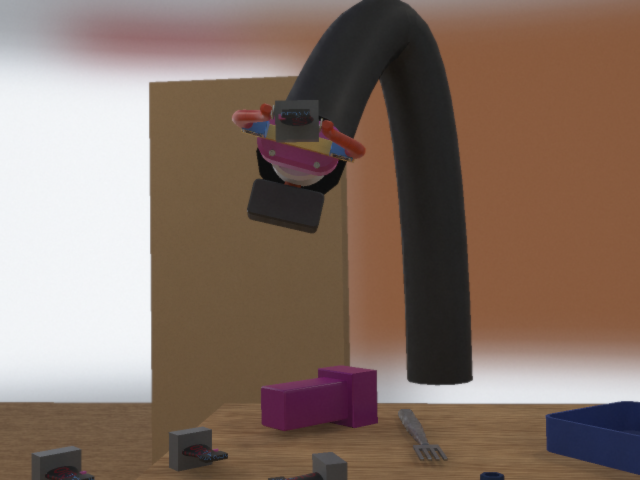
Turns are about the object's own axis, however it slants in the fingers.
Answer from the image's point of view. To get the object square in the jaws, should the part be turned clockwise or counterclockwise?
Clockwise
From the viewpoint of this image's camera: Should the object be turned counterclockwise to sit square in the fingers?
No
